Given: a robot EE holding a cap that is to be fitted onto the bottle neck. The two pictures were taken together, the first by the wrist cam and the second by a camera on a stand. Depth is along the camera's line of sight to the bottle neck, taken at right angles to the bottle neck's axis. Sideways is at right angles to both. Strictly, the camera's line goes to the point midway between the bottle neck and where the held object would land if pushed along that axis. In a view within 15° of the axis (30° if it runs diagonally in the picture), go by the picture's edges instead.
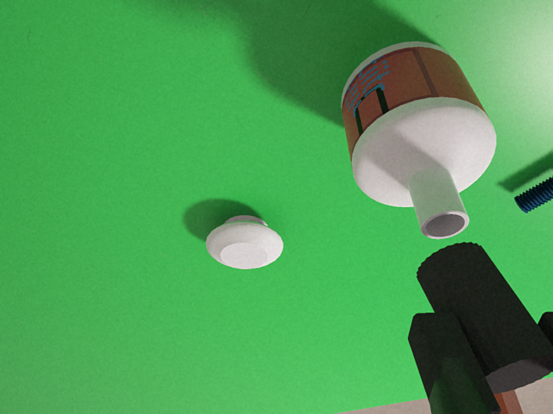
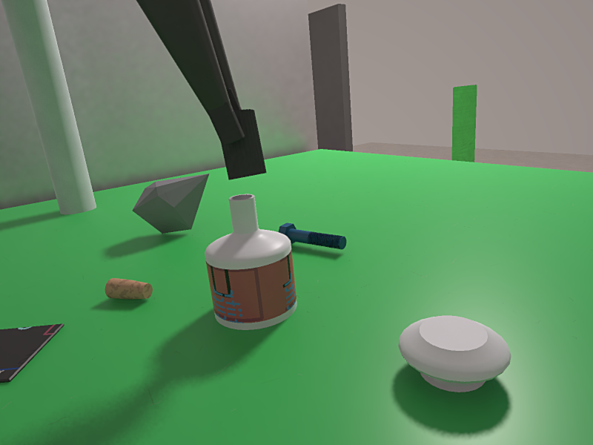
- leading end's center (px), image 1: [449, 265]
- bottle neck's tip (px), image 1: [444, 226]
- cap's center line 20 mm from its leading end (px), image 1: [488, 328]
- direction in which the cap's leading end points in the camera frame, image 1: [-0.17, -0.68, 0.71]
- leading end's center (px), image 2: [247, 176]
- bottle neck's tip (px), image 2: [241, 197]
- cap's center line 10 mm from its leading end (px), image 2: [243, 157]
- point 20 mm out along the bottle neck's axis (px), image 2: [236, 158]
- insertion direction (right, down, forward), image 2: [0.09, 0.95, 0.29]
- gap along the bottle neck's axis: 10 mm
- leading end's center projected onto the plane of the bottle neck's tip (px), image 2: [250, 196]
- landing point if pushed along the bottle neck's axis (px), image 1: [440, 235]

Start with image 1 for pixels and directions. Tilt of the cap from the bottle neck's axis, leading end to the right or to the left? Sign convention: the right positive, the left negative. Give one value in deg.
-11

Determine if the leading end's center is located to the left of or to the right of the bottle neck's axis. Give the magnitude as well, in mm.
2 mm left

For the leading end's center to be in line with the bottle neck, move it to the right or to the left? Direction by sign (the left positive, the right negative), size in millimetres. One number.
-2

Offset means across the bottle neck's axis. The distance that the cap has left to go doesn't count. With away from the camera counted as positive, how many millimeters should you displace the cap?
-4 mm

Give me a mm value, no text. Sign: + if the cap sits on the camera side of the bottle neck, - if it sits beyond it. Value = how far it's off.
-4
